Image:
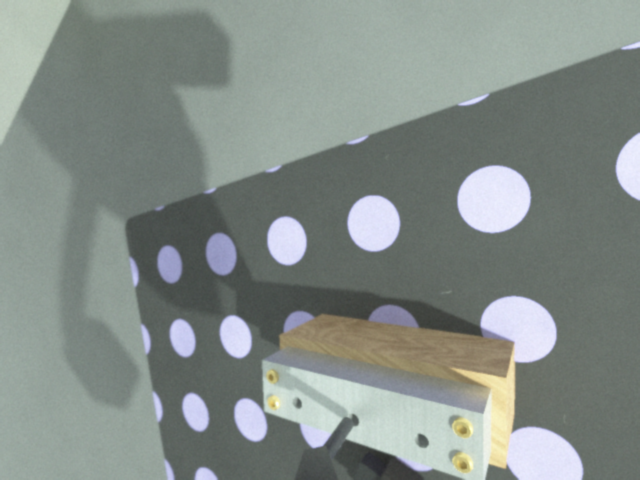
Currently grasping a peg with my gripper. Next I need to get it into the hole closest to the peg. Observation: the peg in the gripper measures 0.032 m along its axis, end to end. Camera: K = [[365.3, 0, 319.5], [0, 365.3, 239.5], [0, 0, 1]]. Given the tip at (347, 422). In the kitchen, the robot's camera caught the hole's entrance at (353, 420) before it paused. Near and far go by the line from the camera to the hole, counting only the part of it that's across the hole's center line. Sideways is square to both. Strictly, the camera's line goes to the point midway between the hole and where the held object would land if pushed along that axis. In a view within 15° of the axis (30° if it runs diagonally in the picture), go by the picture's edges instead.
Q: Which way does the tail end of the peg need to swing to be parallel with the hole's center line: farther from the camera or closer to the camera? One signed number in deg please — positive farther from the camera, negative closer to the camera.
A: 5
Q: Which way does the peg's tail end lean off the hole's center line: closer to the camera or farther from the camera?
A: Closer
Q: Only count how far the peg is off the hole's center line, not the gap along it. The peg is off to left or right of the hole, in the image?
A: Left
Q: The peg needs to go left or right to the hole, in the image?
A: Right
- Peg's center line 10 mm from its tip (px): (336, 439)
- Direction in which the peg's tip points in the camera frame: [0.43, -0.07, 0.90]
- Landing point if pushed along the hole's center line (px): (352, 418)
